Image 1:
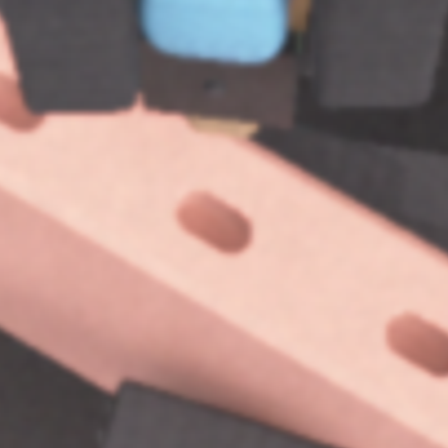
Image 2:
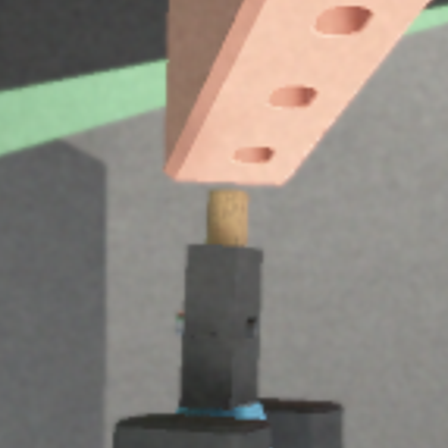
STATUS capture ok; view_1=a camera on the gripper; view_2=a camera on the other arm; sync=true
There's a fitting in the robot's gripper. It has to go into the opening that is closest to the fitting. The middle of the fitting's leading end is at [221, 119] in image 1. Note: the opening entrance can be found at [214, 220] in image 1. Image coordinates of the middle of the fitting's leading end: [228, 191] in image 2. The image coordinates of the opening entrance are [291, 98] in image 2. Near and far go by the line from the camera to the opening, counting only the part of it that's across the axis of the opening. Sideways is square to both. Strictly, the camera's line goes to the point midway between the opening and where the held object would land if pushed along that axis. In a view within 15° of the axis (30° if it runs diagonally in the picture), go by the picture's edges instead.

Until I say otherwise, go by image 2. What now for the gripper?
Tilt the fitting's rear end 2° to the right and 10° nearer to the camera, pivoting on its tip. Turn it 21° clockwise, as seen from its rear end. Move the fitting 0.0060 m to the right and 0.0026 m nearer to the camera. Then guide it straight in.
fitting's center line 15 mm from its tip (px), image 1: [219, 42]
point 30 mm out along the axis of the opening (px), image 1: [272, 115]
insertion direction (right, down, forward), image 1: [-0.13, 0.35, 0.93]
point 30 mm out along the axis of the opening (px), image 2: [295, 433]
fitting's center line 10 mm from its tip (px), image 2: [224, 301]
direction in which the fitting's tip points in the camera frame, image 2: [0.03, -0.96, 0.28]
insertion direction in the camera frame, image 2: [-0.01, -0.89, 0.45]
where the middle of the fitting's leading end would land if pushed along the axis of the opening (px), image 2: [229, 107]
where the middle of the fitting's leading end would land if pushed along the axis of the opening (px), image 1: [208, 147]
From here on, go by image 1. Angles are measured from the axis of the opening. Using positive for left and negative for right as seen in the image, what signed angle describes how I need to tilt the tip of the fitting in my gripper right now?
10°
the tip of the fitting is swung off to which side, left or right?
right
